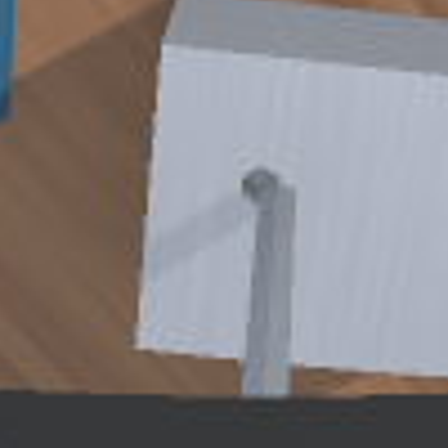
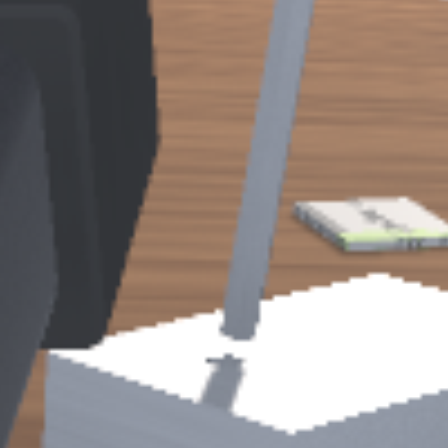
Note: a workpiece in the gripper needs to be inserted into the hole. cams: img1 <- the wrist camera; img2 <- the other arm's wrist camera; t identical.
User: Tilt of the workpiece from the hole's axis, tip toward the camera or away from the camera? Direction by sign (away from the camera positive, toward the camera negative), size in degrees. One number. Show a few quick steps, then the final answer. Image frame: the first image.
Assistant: If it were straight, the workpiece would be seen about 24° from end-on
It's seen about 34° from end-on
Its back end leans 34 - 24 = 10° away from the camera, so its tip points toward the camera
Answer: -10

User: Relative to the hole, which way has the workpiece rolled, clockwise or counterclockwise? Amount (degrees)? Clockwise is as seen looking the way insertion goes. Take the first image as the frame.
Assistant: Can't tell exactly from this view: probably between 2 deg clockwise and 27 deg counterclockwise. I'd look again from closer, or from another side.

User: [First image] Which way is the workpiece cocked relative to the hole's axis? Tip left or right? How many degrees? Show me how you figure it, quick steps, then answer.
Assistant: Tip at (277, 197)
30 mm back along its center line: (267, 361)
If it were straight, that would be at (279, 318)
The difference has a component of 12.9 px left
At about 10.14 px/mm, that's 12.9 / 10.14 = 1.3 mm
Its back end leans asin(1.3 / 30) = 2° that way, so its tip points right
Answer: Right, 2 deg
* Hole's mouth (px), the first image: (261, 186)
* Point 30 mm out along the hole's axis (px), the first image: (259, 302)
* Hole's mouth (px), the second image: (224, 360)
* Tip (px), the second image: (237, 334)
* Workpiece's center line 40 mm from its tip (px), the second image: (290, 30)
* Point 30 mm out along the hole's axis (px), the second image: (236, 121)
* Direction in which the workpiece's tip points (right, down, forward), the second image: [-0.20, 0.95, 0.24]
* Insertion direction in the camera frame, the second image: [-0.07, 0.99, 0.11]
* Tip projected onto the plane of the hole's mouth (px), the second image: (236, 357)
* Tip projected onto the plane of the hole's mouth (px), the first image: (277, 187)

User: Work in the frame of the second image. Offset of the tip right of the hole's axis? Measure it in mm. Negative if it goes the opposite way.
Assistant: 1.4

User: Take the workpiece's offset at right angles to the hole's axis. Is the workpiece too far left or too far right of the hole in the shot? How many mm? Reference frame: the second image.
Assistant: Right, 1.4 mm
